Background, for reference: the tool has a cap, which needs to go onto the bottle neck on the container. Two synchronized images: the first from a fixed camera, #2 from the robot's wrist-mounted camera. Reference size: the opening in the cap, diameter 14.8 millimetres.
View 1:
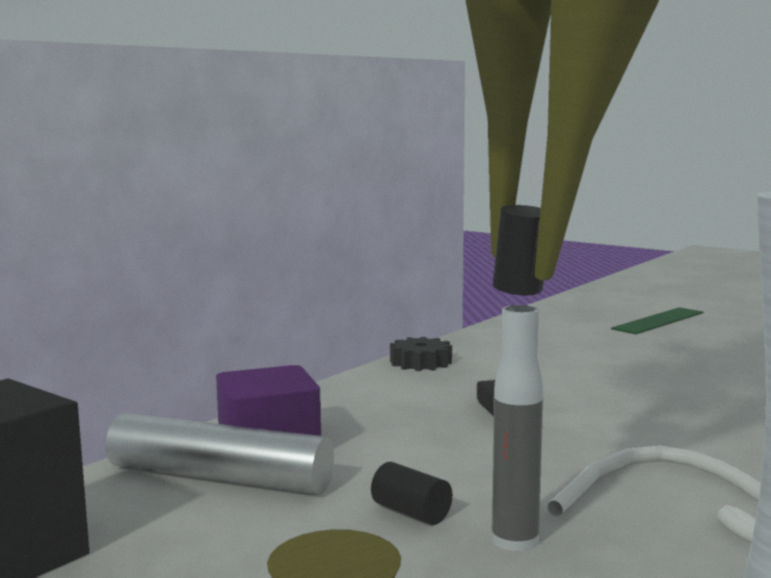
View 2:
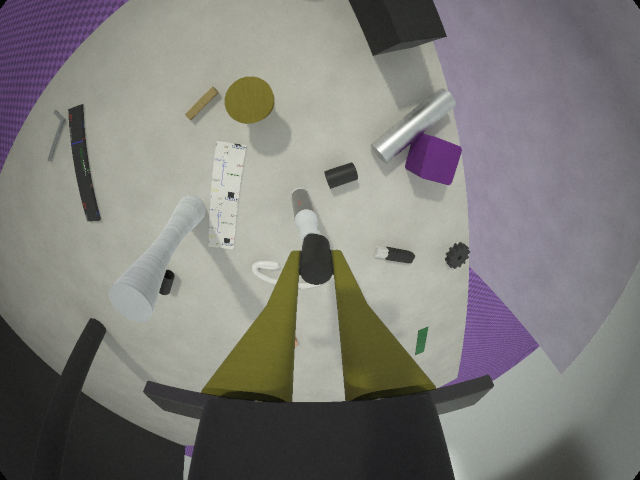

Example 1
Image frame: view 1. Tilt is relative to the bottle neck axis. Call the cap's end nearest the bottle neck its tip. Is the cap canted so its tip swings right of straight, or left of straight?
Left
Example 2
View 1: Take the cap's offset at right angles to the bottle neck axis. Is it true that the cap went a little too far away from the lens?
Yes
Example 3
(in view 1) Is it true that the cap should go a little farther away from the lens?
No
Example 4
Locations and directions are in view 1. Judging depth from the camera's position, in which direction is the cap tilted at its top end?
Toward the camera's position
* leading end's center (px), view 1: (517, 287)
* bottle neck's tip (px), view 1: (520, 308)
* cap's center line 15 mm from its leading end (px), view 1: (522, 247)
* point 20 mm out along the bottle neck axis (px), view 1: (521, 254)
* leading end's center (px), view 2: (316, 245)
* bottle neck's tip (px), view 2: (311, 240)
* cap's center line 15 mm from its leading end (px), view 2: (316, 258)
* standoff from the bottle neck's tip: 8 mm
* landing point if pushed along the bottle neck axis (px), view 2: (314, 240)
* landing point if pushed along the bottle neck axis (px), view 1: (517, 307)
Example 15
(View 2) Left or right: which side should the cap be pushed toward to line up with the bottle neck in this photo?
left
